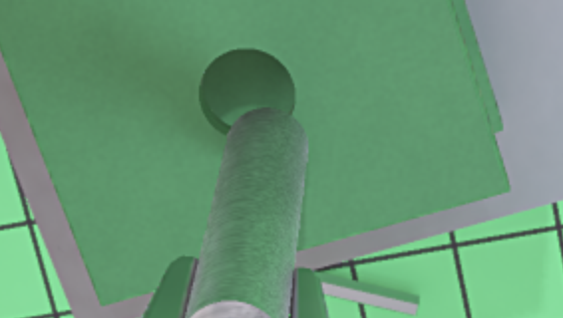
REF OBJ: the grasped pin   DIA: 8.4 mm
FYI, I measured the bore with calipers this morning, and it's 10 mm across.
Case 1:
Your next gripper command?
Tilt the grasped pin's tail end 2 deg toward the camera, pivoting on its tip. Move the grasped pin 3.4 mm left and 3.5 mm toward the camera. Then push it straight in.
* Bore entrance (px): x=247, y=95
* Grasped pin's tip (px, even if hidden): x=267, y=142
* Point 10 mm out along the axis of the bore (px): x=237, y=125
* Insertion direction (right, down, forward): [0.11, -0.34, 0.94]
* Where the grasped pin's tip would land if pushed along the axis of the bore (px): x=269, y=135
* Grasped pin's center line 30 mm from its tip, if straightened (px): x=238, y=252
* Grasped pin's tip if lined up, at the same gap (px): x=244, y=101
